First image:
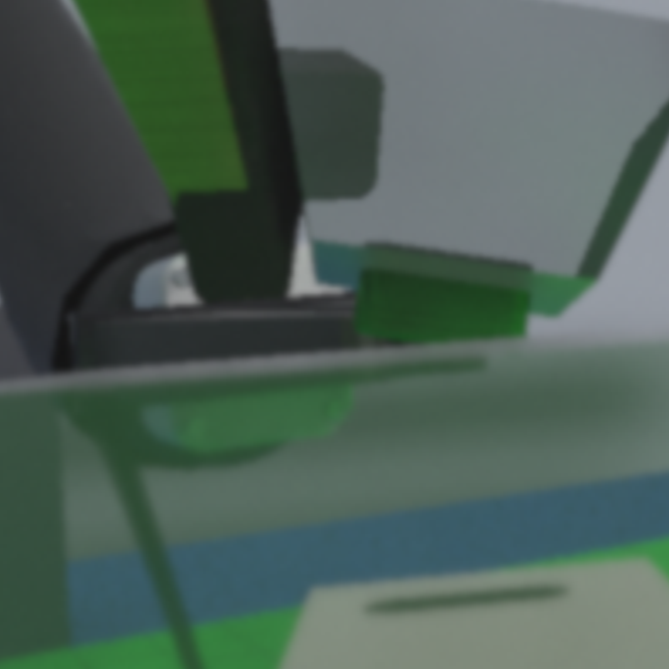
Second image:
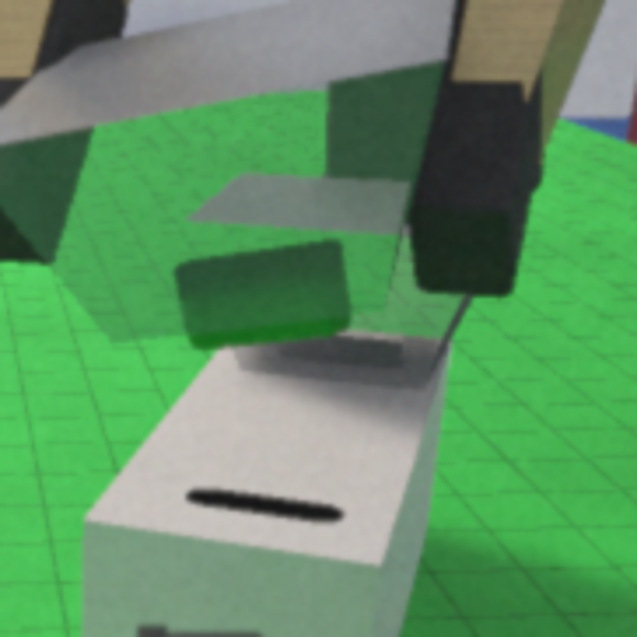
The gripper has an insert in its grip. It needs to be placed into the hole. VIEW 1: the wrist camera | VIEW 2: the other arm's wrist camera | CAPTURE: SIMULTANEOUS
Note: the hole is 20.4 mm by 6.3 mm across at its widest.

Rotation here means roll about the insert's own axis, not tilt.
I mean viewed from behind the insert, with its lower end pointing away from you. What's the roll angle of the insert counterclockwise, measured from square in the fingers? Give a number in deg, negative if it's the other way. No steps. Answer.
8
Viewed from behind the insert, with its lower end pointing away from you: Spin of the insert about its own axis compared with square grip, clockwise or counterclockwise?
Counterclockwise
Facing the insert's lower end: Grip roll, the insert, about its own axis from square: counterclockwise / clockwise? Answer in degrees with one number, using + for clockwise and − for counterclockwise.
8
